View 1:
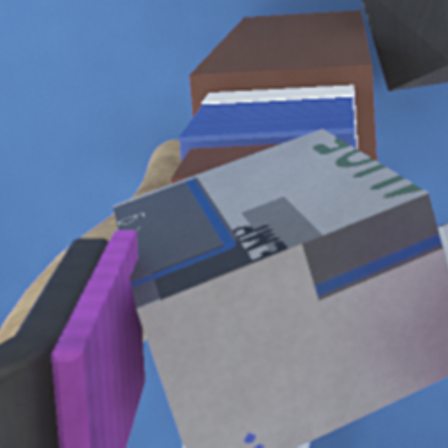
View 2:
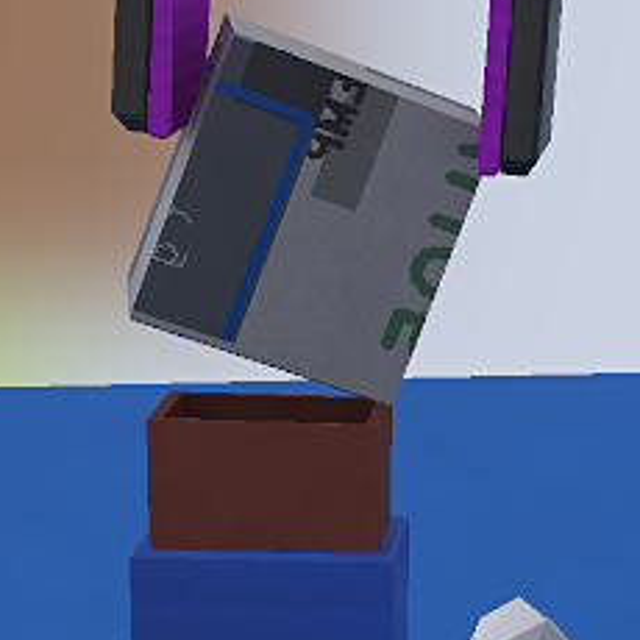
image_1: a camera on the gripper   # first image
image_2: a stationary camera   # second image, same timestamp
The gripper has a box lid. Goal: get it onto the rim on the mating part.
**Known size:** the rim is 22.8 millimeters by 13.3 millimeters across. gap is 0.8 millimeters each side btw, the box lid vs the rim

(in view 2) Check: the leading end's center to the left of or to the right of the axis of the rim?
Left
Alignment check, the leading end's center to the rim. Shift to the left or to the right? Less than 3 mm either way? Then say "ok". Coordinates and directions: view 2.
ok
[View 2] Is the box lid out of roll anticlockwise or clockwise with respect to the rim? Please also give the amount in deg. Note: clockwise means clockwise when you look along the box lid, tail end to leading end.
Anticlockwise, 12 deg
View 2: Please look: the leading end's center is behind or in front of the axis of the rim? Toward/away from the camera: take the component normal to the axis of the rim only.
Behind
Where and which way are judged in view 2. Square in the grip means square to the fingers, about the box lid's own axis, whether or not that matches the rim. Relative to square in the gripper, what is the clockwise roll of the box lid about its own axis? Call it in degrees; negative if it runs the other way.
-15
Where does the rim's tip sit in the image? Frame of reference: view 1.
[261, 222]
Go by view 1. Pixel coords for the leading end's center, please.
[241, 230]
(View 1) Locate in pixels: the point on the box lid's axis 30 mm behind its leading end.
[316, 337]
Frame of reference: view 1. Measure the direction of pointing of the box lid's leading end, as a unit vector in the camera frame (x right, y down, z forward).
[-0.29, -0.09, 0.95]
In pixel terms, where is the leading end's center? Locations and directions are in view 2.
[257, 344]
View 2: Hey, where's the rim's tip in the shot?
[272, 408]
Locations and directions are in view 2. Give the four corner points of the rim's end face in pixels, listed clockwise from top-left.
[170, 391], [391, 397], [378, 426], [146, 419]
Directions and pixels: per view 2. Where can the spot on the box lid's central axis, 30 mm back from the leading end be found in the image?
[360, 74]
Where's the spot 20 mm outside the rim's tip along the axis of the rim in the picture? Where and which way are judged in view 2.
[270, 216]
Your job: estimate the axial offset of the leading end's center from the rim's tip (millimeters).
6.4 mm
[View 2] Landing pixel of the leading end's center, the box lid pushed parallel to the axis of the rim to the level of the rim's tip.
[257, 404]
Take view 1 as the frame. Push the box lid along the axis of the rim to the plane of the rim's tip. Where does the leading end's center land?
[247, 211]
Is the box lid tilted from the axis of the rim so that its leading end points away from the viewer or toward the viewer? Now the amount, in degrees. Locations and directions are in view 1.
Away, 9 deg
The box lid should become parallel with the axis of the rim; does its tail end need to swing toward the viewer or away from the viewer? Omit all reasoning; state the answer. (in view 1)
Away
